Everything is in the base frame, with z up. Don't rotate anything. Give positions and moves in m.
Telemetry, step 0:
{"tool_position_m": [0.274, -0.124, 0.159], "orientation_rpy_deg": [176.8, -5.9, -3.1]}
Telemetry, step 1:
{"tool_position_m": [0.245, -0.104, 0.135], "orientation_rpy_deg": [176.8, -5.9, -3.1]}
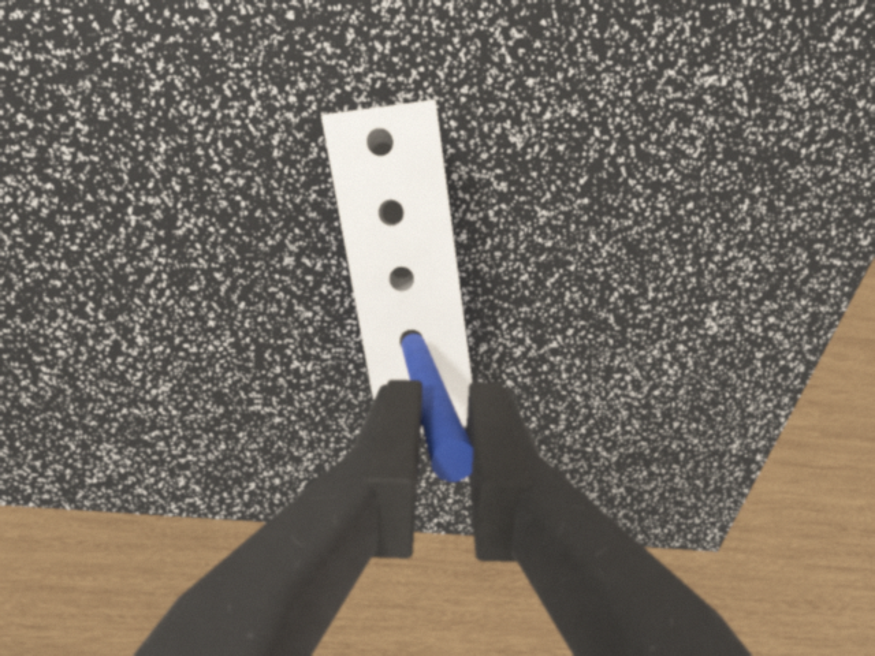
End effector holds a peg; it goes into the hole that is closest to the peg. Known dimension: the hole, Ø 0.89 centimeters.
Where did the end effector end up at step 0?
[0.274, -0.124, 0.159]
